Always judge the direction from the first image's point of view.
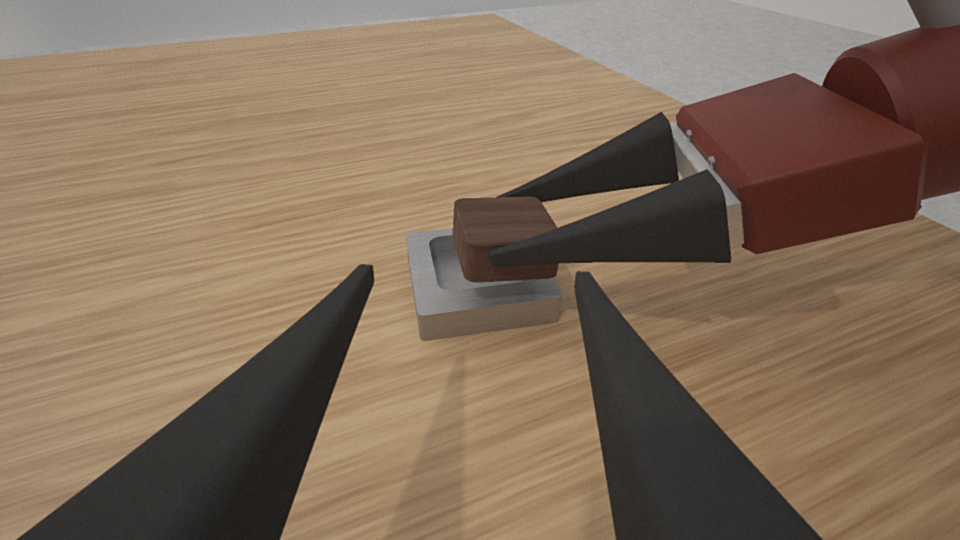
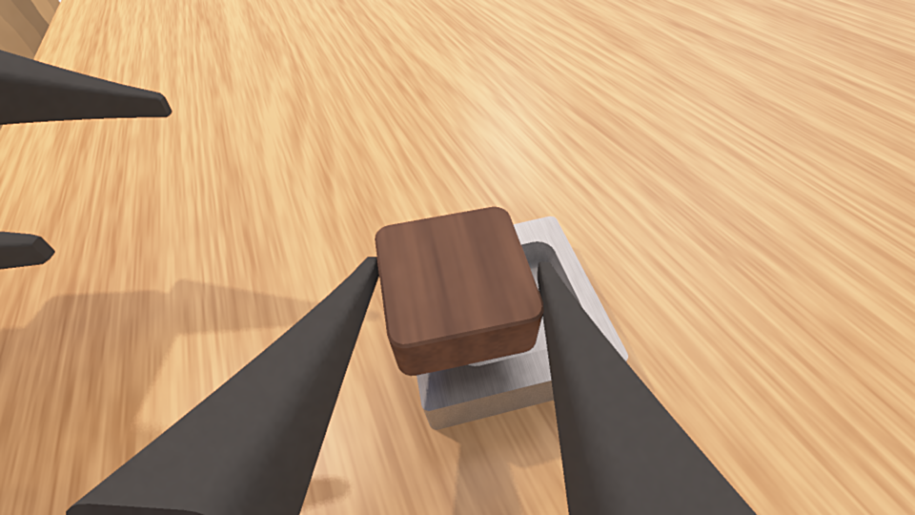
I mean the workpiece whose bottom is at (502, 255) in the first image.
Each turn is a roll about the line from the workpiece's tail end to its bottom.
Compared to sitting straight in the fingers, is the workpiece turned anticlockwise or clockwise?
anticlockwise
